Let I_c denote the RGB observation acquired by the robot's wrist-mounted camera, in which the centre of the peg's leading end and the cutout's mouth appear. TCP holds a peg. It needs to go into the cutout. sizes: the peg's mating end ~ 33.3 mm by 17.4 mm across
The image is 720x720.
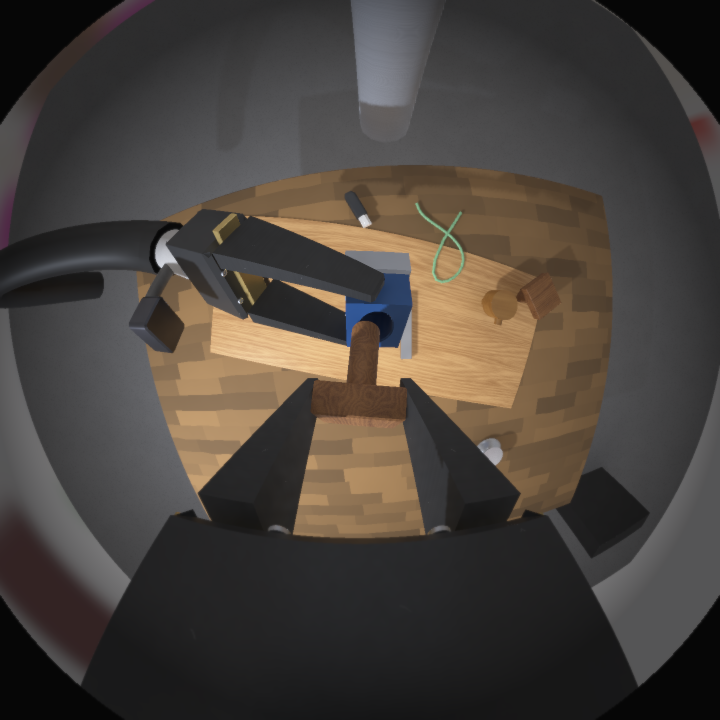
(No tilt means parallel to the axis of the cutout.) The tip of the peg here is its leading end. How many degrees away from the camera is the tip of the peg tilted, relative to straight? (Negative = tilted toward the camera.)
-5°

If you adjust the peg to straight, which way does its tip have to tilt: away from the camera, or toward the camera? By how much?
Away from the camera, 5 degrees

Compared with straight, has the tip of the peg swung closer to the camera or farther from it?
closer

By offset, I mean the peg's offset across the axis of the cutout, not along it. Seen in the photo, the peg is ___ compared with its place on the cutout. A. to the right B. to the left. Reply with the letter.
B

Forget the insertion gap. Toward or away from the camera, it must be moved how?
Toward the camera

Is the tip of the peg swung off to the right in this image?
Yes.

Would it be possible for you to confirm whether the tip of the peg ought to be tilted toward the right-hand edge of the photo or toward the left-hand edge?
It ought to be tilted toward the left-hand edge.
